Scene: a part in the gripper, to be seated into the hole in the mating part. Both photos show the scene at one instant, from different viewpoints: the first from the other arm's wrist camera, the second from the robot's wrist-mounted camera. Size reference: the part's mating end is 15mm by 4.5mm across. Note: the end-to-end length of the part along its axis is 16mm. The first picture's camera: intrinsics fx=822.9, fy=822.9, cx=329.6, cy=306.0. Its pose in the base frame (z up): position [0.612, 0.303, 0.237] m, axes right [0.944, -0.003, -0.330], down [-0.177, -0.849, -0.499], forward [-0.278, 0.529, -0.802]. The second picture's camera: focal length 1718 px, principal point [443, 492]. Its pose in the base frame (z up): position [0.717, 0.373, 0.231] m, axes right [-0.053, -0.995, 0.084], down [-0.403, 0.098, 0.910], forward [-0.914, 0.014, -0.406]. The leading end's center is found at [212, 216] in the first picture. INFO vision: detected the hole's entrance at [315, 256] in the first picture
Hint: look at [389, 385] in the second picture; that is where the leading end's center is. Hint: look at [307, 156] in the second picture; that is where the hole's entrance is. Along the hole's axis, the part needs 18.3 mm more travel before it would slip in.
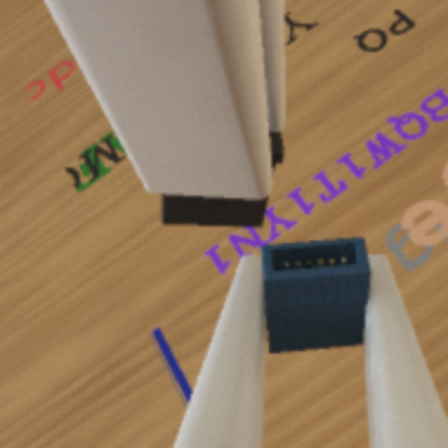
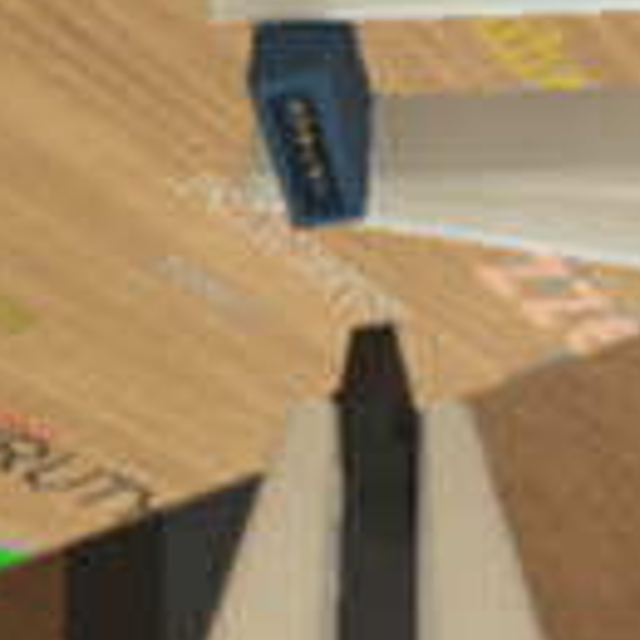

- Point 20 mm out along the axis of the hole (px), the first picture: [316, 175]
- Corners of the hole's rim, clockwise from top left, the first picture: [270, 249], [356, 242], [360, 263], [272, 271]
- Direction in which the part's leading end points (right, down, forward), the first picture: [-0.21, 0.61, 0.77]
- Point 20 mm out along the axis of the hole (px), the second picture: [295, 279]
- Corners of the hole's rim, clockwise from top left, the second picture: [264, 96], [311, 88], [348, 212], [304, 219]
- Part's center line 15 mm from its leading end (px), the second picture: [375, 470]
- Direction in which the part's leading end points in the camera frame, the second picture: [0.06, -0.58, 0.81]
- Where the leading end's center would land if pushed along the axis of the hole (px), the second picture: [393, 271]
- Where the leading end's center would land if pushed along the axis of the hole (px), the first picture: [222, 289]

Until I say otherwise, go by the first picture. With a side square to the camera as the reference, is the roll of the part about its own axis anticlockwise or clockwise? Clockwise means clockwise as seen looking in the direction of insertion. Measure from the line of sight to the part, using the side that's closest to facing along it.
Anticlockwise

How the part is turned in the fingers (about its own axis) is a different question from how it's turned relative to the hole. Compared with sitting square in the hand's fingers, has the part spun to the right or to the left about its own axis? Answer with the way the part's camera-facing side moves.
Right

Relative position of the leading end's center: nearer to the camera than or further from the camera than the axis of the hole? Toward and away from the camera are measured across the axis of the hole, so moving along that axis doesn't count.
Nearer

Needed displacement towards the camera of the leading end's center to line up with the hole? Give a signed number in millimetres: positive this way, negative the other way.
-5.8

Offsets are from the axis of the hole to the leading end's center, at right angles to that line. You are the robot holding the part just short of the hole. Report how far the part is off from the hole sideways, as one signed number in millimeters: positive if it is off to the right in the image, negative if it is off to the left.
-16.2 mm

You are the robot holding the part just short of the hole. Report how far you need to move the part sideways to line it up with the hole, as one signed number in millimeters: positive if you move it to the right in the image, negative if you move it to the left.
+16.2 mm

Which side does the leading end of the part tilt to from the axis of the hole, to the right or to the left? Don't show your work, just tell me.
Left

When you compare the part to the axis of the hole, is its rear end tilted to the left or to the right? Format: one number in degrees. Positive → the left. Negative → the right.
-11

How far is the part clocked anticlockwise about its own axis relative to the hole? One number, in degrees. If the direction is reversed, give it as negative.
1

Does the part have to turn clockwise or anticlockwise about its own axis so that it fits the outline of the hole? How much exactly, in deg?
Clockwise, 1°

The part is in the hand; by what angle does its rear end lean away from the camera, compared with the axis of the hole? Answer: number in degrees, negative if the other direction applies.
2

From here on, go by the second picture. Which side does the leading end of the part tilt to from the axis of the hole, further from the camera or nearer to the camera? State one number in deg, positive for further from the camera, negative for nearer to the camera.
10

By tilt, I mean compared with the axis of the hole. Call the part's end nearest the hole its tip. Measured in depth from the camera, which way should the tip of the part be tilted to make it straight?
Toward the camera

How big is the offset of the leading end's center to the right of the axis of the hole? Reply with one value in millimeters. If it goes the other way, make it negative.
9.7
